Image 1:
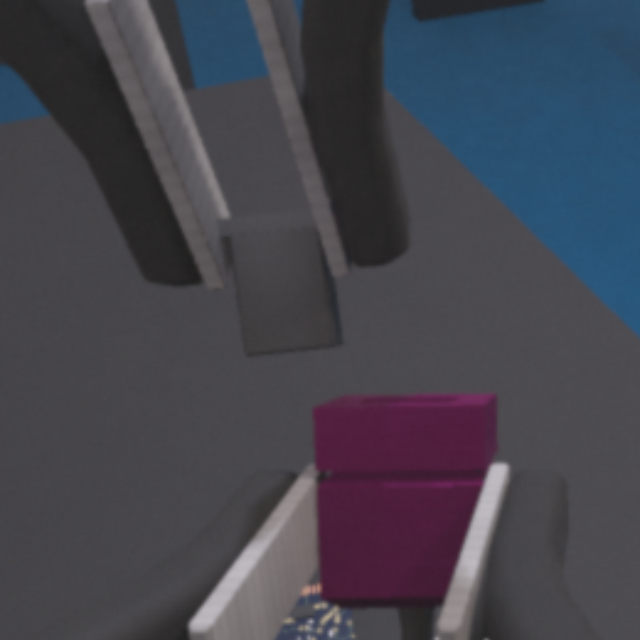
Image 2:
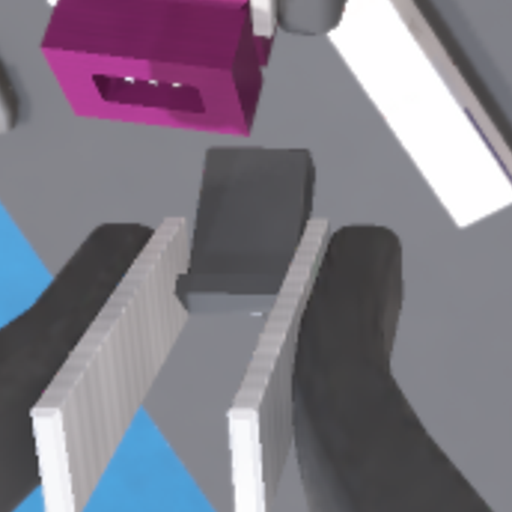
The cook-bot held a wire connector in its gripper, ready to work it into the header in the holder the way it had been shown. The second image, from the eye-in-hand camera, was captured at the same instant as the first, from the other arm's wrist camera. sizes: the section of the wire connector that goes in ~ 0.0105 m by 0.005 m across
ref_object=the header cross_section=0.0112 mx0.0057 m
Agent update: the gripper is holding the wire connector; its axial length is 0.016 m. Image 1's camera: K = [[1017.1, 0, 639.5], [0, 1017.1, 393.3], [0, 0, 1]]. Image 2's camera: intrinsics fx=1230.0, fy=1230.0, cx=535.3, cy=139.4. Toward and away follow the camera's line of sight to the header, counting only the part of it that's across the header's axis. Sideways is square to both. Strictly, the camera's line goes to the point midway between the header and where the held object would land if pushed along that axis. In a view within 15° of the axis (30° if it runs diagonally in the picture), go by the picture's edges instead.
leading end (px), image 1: (295, 351)
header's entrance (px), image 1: (410, 400)
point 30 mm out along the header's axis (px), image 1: (402, 145)
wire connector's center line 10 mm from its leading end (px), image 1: (283, 266)
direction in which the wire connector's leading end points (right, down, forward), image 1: [0.11, 0.99, 0.09]
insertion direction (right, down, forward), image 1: [0.01, 1.00, 0.10]
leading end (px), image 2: (262, 158)
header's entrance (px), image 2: (149, 94)
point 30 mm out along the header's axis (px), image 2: (67, 367)
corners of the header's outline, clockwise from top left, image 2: (89, 73), (197, 86), (207, 114), (103, 101)
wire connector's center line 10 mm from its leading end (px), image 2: (250, 247)
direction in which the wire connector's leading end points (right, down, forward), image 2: [0.01, -0.88, 0.48]
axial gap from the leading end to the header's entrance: 6.0 mm
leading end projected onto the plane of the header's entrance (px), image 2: (274, 107)
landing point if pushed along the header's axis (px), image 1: (297, 401)
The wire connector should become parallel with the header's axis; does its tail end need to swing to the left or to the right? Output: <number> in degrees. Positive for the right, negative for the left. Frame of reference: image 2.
-5
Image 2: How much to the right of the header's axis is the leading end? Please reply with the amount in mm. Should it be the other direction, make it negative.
12.6
